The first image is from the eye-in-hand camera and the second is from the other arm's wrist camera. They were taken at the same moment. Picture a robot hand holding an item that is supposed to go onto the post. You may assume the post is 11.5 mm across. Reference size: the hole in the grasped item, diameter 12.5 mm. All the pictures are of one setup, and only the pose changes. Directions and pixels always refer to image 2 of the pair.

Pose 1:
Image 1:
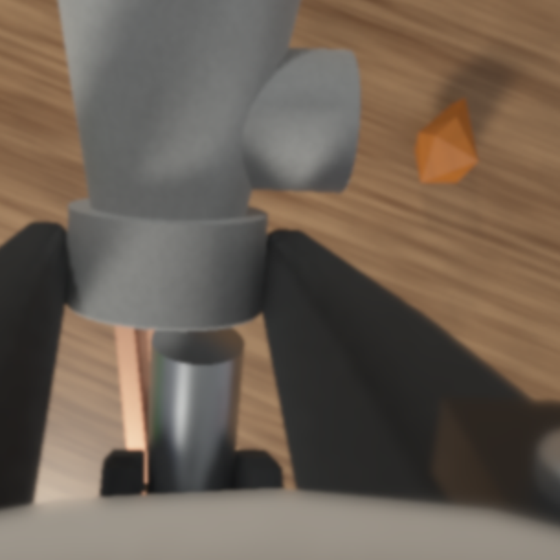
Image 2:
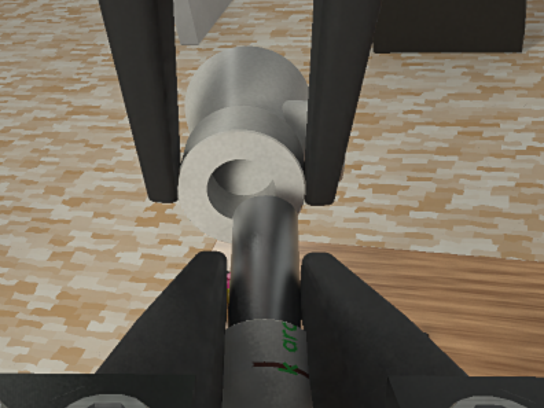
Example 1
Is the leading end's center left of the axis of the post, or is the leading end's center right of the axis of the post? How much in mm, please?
left, 4 mm

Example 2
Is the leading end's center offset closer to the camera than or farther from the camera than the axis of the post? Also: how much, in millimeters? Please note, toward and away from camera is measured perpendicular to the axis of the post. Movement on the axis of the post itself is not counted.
closer, 2 mm

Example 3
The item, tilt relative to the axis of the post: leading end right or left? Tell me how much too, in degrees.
left, 0.9°
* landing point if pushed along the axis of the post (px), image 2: (240, 212)
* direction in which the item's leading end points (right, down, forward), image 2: [-0.01, 0.53, -0.85]

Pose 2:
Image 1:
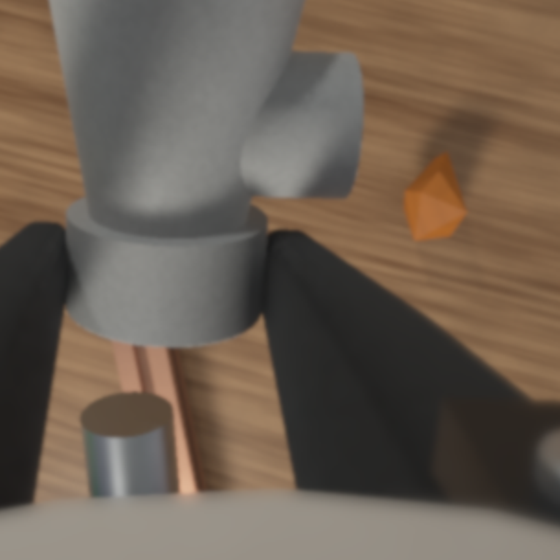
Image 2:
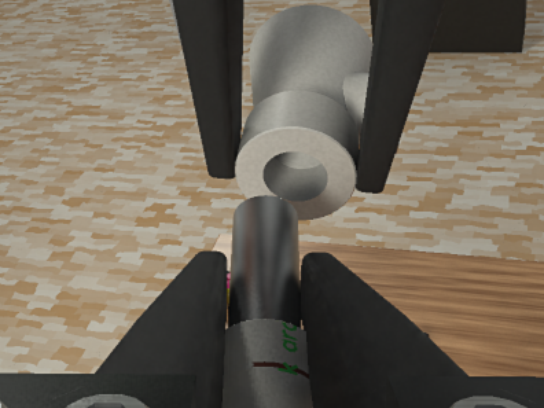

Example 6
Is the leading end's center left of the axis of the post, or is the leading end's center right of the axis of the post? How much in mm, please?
right, 6 mm

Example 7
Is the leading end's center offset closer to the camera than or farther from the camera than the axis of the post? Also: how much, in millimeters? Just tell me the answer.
farther, 2 mm

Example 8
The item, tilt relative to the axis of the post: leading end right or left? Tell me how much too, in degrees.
left, 6.7°
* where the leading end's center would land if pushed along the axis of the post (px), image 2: (296, 225)
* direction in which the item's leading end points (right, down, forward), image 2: [-0.12, 0.72, -0.69]

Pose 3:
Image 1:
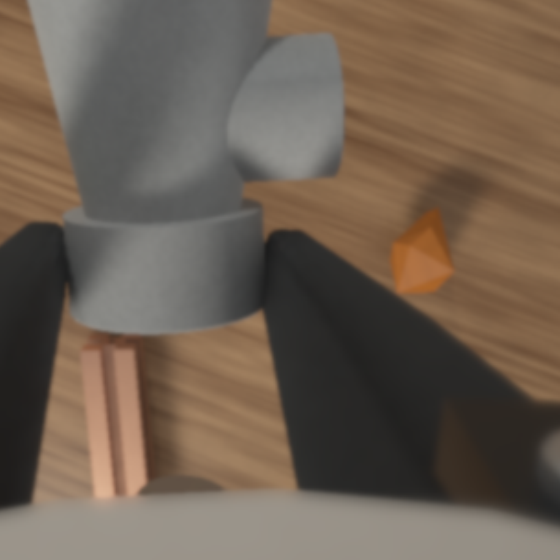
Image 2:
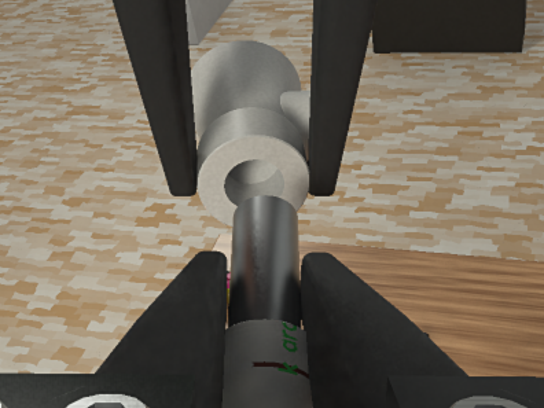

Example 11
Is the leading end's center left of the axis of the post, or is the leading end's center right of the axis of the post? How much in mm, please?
left, 2 mm

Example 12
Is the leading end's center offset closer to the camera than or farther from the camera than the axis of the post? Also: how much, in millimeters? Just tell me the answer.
farther, 10 mm

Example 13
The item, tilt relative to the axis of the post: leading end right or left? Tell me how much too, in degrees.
right, 4.8°
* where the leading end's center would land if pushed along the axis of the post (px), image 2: (252, 257)
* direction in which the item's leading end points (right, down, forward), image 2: [0.08, 0.63, -0.78]

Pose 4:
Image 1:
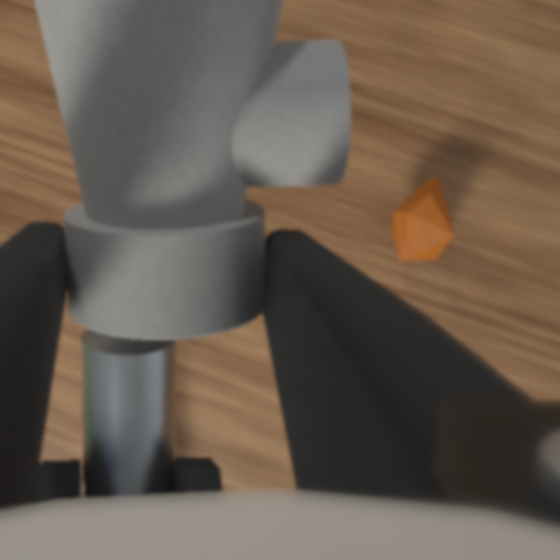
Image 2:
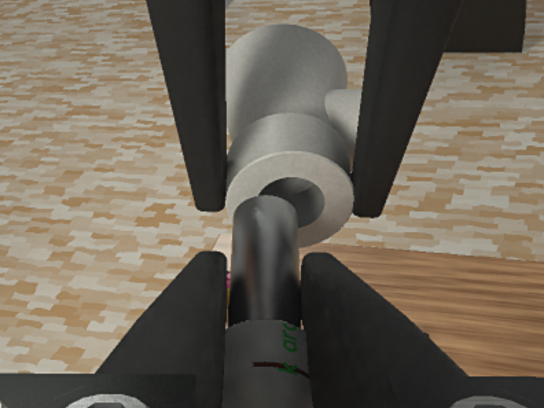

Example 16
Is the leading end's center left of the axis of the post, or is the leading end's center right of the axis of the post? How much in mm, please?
right, 4 mm

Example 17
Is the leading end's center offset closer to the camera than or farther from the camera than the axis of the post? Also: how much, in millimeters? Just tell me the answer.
0 mm

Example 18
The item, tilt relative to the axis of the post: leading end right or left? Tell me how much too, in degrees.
right, 1.9°
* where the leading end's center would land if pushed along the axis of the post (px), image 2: (290, 219)
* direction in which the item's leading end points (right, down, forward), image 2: [0.03, 0.70, -0.71]

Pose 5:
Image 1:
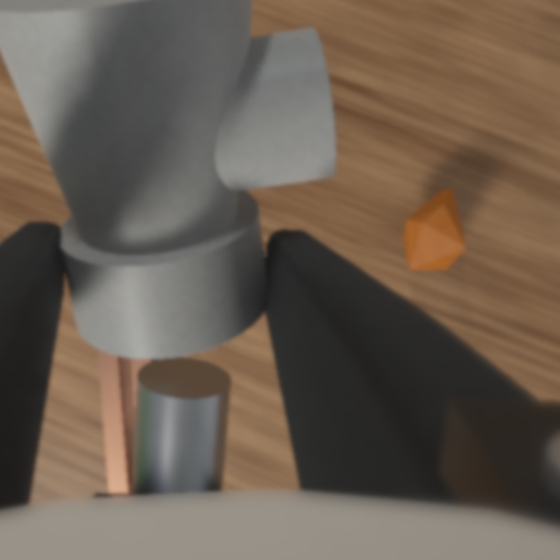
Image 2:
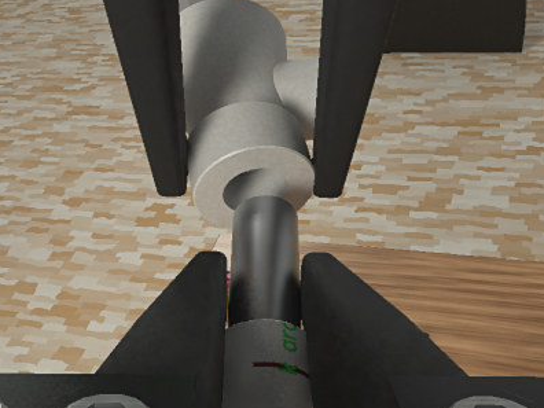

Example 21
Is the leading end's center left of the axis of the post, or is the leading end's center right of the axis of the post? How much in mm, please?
left, 2 mm

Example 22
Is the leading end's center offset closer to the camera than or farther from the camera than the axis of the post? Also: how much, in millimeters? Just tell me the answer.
farther, 1 mm

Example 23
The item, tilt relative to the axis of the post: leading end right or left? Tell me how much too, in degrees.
right, 11.7°
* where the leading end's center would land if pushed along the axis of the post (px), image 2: (254, 223)
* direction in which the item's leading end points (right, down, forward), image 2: [0.19, 0.79, -0.58]

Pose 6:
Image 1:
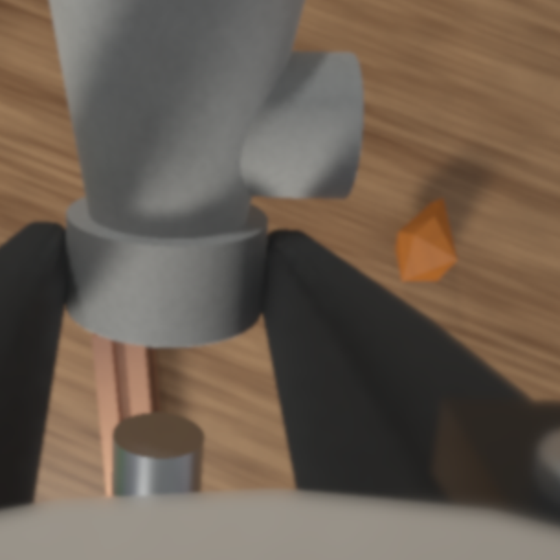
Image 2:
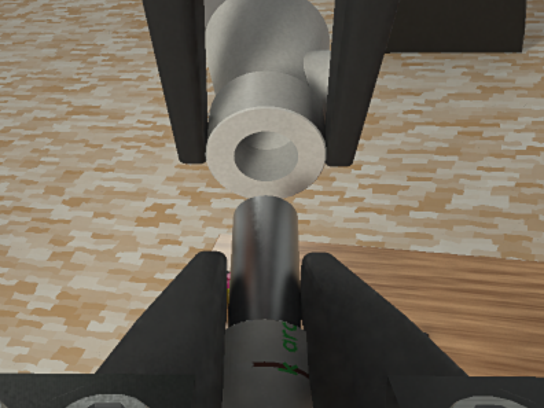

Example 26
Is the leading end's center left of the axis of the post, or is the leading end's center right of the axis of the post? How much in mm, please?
0 mm

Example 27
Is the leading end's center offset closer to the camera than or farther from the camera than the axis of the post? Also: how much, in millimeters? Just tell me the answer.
0 mm

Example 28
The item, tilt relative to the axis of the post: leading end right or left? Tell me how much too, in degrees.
0.0°
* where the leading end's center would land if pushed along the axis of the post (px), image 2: (265, 219)
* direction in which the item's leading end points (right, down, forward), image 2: [-0.01, 0.73, -0.68]
